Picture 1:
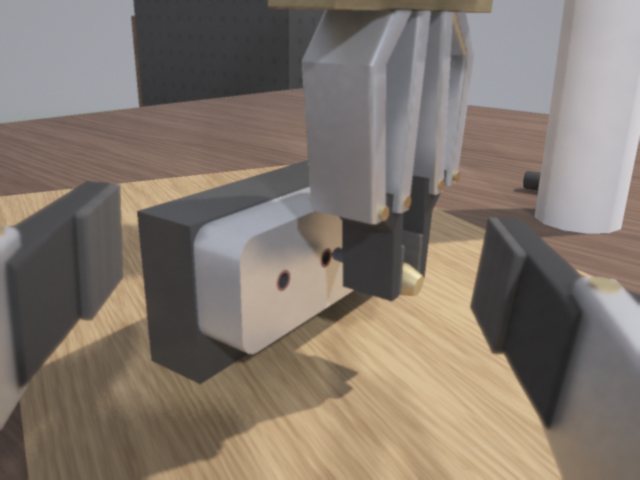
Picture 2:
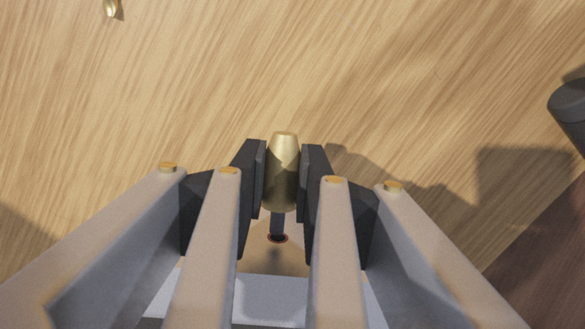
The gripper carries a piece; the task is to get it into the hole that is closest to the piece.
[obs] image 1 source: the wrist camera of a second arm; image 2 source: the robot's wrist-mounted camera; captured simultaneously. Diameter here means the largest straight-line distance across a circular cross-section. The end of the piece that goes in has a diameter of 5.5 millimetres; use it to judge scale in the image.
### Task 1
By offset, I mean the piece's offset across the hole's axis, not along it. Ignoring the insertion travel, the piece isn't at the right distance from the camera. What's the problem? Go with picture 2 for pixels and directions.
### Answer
It's too close to the camera.

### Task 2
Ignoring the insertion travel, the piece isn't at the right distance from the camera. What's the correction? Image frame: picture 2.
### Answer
Move it farther from the camera.

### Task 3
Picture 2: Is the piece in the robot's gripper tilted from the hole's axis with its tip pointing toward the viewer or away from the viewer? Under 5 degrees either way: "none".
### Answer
toward

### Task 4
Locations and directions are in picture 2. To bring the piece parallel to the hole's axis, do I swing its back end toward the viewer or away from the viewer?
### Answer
toward

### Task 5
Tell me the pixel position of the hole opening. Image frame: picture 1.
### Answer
(326, 257)

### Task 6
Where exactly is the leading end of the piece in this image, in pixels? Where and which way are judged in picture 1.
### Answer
(334, 252)

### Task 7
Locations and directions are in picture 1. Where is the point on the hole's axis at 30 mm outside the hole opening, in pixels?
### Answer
(390, 276)

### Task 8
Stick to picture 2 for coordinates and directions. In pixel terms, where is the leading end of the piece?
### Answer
(276, 233)

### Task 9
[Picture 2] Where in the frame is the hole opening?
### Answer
(277, 237)

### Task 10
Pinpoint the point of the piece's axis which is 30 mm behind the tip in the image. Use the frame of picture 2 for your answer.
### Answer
(283, 155)

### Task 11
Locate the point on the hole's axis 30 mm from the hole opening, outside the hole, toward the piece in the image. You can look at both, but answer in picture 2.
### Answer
(284, 165)

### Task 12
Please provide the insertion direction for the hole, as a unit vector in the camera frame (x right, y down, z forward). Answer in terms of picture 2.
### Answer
[-0.09, 0.93, 0.37]

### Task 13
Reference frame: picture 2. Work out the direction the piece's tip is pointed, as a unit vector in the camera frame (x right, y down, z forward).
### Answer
[-0.09, 0.96, 0.26]

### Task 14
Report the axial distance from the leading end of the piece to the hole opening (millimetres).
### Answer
3.6 mm

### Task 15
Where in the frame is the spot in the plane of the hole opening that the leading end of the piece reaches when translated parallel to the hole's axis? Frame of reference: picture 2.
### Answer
(275, 241)

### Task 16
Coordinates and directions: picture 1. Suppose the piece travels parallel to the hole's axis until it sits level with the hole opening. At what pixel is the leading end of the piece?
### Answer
(327, 250)

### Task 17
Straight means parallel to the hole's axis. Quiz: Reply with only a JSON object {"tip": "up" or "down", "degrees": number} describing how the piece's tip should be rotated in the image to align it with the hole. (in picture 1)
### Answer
{"tip": "down", "degrees": 5.7}

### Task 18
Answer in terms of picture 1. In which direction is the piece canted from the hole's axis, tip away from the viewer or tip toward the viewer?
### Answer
toward

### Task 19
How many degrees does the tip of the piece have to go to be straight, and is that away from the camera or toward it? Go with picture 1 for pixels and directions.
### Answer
2.8°, away from the camera
